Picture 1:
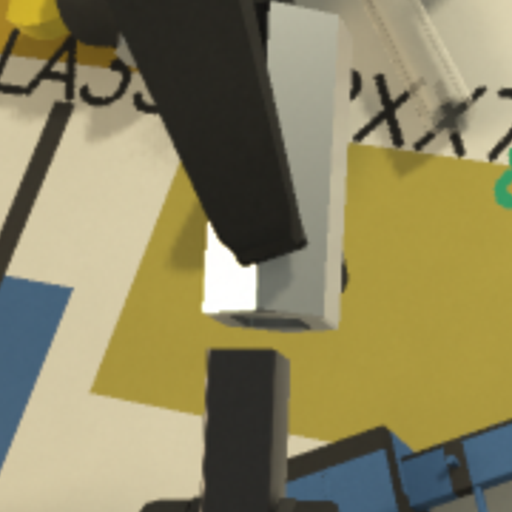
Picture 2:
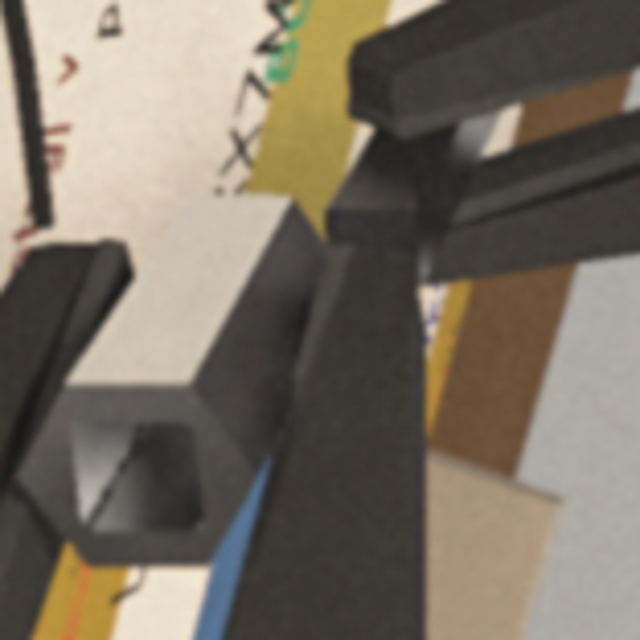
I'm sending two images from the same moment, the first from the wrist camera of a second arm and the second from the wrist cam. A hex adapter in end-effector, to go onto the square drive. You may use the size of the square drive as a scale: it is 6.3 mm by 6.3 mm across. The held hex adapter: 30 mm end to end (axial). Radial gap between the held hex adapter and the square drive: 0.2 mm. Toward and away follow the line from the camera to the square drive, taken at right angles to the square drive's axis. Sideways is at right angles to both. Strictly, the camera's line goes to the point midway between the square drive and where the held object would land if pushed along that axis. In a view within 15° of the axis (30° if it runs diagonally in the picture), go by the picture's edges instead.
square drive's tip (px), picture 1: x=249, y=355
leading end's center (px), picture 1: x=272, y=322
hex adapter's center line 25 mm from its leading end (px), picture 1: x=285, y=71
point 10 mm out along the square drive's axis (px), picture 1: x=253, y=249
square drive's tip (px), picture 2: x=372, y=251
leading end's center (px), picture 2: x=250, y=274
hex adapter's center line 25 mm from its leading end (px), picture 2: x=158, y=439
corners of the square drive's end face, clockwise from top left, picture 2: x=322, y=208, x=415, y=210, x=420, y=294, x=329, y=292
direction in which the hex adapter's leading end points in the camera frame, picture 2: [-0.04, -0.38, 0.92]
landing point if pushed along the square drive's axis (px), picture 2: x=267, y=247
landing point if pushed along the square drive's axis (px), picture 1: x=270, y=369
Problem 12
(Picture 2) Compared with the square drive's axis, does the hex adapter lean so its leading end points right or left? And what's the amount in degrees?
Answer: left, 2 degrees
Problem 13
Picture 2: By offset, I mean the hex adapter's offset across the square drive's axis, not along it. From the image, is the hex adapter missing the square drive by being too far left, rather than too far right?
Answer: Yes
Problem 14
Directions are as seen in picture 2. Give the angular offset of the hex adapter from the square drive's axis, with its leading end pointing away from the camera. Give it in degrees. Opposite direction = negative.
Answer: 3
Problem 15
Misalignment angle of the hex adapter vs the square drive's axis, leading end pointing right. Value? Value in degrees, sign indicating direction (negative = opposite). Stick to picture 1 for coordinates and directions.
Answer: -1
